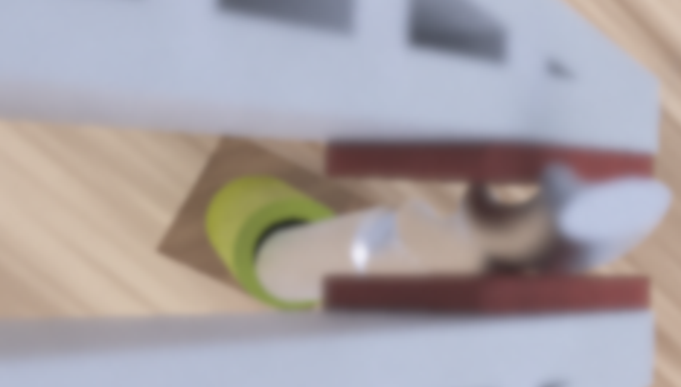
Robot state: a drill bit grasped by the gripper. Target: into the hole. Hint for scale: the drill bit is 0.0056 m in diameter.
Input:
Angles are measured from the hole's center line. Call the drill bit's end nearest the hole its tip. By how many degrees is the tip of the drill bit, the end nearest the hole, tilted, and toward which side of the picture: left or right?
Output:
6° to the left
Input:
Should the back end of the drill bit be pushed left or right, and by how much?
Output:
Left, 6°
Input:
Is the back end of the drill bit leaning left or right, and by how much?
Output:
Right, 6°
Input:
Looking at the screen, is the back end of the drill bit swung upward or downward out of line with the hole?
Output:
upward
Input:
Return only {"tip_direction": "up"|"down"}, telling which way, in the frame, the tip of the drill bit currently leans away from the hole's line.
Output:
{"tip_direction": "down"}
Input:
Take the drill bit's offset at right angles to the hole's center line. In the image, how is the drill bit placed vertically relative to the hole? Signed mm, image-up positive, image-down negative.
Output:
-0.7 mm
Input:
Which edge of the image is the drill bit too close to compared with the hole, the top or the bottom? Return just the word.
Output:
bottom
